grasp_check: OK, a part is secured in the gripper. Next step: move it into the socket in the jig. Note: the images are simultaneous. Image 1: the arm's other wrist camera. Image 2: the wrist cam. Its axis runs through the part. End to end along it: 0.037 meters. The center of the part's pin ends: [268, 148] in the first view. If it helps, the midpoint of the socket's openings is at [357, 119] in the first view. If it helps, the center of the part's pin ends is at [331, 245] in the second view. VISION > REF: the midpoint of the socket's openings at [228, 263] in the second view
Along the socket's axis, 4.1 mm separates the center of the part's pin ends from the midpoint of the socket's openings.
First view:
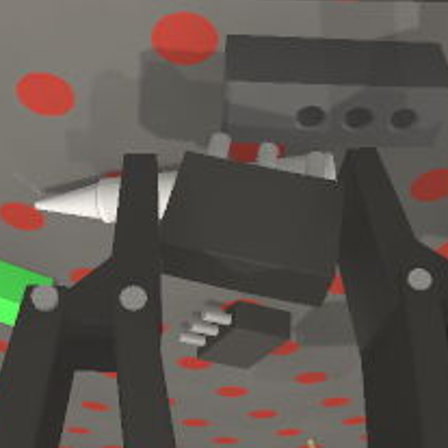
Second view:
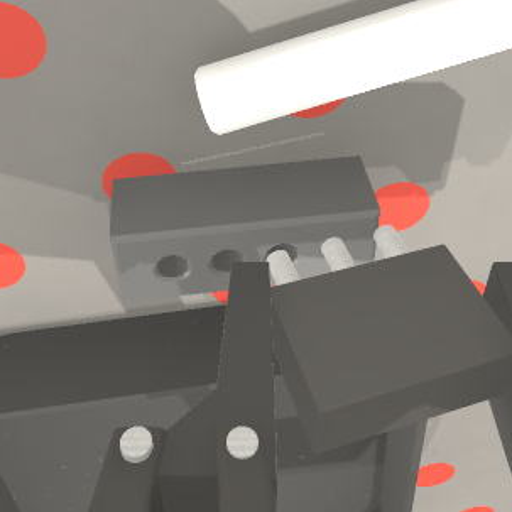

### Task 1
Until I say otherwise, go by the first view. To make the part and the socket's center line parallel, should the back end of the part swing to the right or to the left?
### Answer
Right

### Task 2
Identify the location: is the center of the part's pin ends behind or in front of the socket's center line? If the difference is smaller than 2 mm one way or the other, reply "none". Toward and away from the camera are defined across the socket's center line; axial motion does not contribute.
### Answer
none

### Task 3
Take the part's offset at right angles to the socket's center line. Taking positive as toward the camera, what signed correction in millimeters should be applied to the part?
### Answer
+1.1 mm

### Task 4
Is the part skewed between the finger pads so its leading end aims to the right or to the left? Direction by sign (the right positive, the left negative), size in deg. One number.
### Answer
+17
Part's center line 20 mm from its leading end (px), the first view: [255, 212]
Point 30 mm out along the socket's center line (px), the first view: [376, 218]
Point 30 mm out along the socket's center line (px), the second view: [243, 387]
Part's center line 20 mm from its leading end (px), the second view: [373, 321]
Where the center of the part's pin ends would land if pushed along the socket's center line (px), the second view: [327, 230]
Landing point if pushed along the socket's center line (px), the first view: [268, 136]

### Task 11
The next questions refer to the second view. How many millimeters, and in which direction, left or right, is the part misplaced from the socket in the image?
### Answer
22.4 mm, right

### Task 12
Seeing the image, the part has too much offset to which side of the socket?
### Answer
The right
